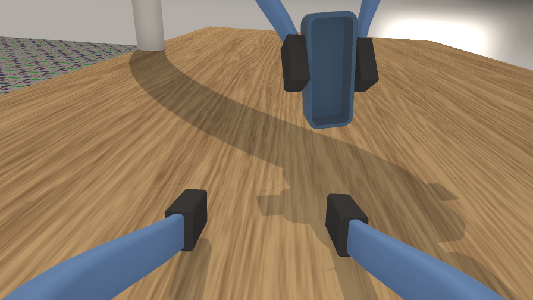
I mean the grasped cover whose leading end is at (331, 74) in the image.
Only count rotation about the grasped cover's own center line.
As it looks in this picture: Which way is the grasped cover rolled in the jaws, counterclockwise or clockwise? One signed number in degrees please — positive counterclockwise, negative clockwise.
7.1

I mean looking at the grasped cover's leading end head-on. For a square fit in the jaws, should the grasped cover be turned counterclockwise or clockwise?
Clockwise

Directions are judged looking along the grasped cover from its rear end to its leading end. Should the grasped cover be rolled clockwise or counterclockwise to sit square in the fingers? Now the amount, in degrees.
Counterclockwise, 7.1 deg

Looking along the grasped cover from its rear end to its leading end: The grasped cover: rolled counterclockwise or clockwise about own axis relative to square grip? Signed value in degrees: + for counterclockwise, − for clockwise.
-7.1
